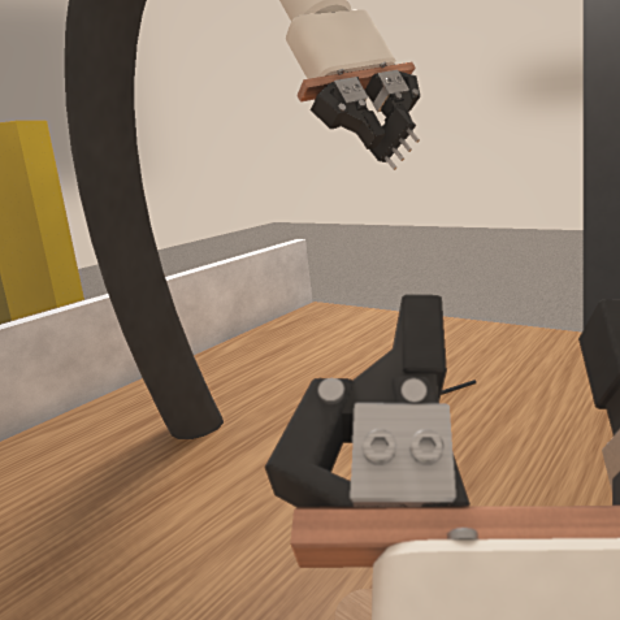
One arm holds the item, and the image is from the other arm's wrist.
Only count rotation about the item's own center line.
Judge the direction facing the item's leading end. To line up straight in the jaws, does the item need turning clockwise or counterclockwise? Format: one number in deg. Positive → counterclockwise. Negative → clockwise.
+26.1
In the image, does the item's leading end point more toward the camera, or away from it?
Toward
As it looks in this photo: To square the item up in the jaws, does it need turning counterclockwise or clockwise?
Counterclockwise
